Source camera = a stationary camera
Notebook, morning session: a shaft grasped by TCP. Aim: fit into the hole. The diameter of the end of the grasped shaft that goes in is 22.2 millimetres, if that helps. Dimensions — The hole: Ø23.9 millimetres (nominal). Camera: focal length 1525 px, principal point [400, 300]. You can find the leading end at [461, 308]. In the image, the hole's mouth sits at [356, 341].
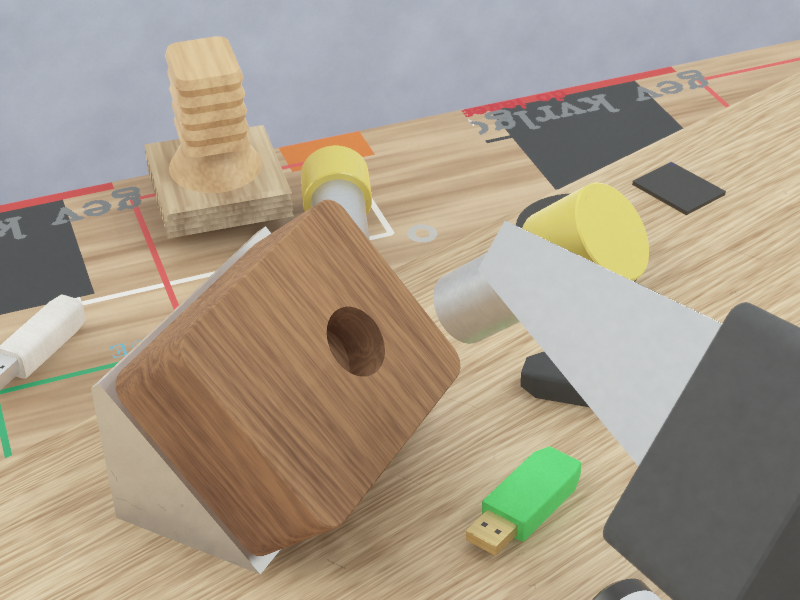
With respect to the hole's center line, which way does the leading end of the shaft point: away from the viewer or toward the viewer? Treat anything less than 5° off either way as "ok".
ok
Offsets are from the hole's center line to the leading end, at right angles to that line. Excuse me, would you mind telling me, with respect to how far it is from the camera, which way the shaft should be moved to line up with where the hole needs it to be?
Farther from the camera
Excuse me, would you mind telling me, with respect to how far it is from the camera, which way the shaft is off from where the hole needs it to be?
Too near the camera
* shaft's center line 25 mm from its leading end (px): [519, 278]
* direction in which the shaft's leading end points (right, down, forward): [-0.64, 0.34, 0.69]
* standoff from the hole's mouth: 50.9 mm
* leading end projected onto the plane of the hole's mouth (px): [356, 361]
